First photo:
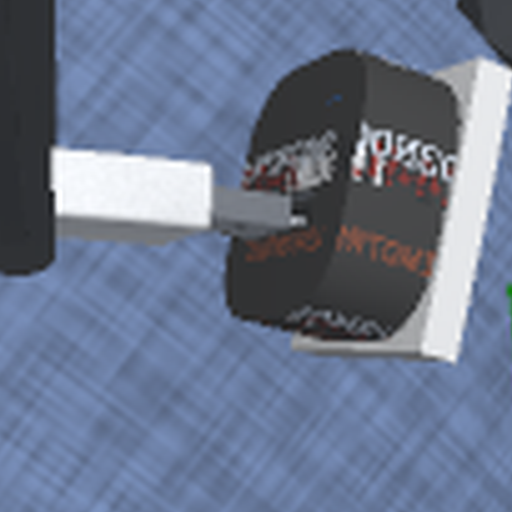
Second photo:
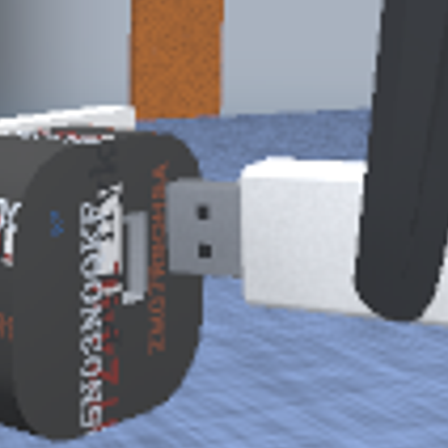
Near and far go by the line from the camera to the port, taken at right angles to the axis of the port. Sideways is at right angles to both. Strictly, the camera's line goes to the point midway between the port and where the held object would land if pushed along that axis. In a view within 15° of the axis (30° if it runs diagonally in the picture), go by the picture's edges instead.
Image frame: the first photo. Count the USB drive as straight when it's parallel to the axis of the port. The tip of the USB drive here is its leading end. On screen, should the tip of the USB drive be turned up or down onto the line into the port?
down
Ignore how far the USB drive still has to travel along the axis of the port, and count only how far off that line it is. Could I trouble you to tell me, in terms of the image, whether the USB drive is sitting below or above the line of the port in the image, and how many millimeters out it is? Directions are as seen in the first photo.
Below, 2 mm
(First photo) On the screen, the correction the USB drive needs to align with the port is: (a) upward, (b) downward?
(a) upward
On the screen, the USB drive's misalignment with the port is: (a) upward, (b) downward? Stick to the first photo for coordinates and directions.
(b) downward
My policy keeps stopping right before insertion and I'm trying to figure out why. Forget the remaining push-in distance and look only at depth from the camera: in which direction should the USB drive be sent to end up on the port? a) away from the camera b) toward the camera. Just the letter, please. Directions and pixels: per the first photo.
a
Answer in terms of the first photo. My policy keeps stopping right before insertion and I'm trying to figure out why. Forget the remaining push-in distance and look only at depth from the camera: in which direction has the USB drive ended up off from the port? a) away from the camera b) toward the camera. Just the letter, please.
b
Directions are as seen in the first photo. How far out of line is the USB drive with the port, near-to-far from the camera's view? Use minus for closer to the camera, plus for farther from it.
-5 mm
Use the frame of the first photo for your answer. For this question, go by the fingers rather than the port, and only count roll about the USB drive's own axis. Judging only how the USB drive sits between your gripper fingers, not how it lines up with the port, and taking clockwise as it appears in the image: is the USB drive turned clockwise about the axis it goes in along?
Yes
